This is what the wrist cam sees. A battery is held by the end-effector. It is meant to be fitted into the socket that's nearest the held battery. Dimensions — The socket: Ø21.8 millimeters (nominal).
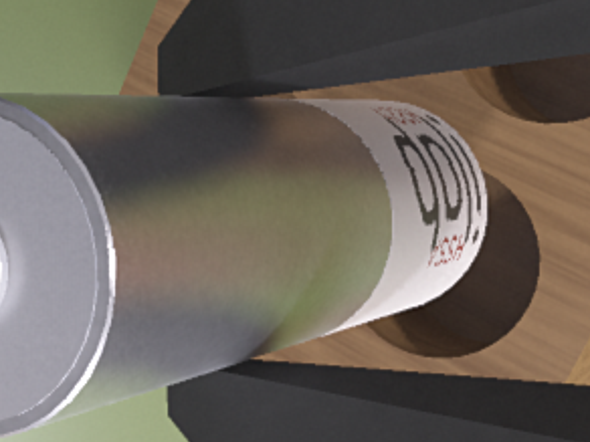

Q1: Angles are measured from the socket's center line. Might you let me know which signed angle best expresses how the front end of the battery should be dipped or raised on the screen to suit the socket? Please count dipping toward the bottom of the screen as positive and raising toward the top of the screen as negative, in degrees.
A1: +3°

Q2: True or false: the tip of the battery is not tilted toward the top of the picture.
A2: False

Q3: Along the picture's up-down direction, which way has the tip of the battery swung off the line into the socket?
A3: Upward

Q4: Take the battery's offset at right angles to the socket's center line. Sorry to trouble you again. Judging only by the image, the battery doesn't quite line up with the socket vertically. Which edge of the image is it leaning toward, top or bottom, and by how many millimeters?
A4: Top, 5.8 mm

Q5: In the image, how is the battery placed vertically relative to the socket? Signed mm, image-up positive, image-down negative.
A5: +5.8 mm

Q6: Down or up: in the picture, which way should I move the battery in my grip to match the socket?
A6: down
